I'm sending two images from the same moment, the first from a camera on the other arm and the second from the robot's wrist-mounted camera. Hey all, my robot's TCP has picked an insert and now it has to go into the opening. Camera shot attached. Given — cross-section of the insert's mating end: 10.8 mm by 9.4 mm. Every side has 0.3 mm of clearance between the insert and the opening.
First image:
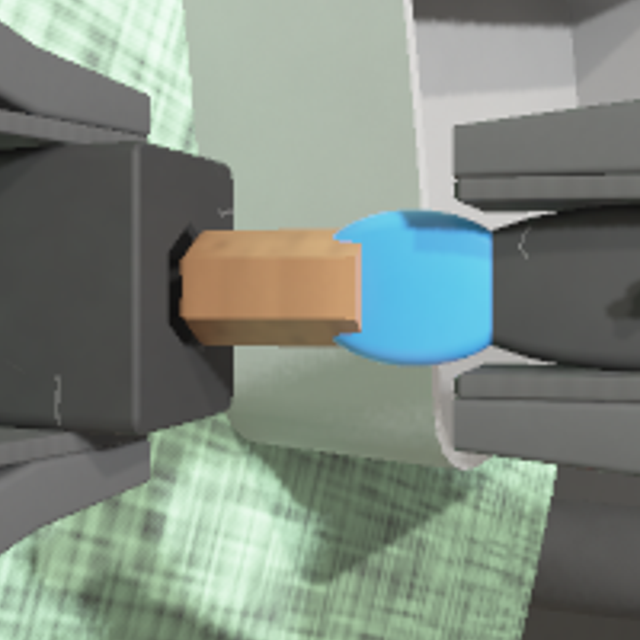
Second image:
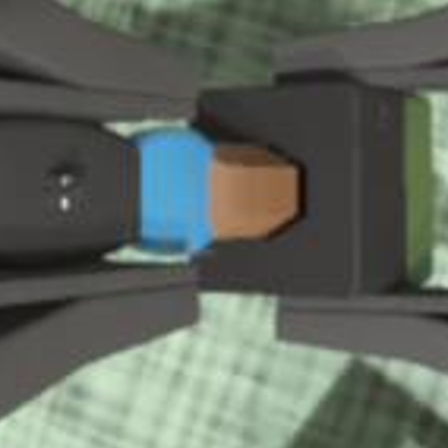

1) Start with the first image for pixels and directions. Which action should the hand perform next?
It's lined up and straight, so push it straight in.
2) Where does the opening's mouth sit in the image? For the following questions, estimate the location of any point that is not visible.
(190, 287)
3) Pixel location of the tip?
(199, 288)
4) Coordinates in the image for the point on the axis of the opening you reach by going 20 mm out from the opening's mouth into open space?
(396, 287)
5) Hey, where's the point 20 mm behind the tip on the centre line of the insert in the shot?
(407, 288)
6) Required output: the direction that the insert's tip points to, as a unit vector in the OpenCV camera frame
[-0.91, 0.00, 0.40]
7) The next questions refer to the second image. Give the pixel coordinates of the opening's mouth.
(268, 190)
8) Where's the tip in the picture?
(264, 190)
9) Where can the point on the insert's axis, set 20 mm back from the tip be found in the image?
(170, 191)
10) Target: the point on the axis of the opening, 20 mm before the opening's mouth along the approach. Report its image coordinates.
(175, 191)
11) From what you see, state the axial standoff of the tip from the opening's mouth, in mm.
1.0
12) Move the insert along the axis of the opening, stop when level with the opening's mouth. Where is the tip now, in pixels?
(268, 190)
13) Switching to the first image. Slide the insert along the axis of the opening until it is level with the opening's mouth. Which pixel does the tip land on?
(190, 288)
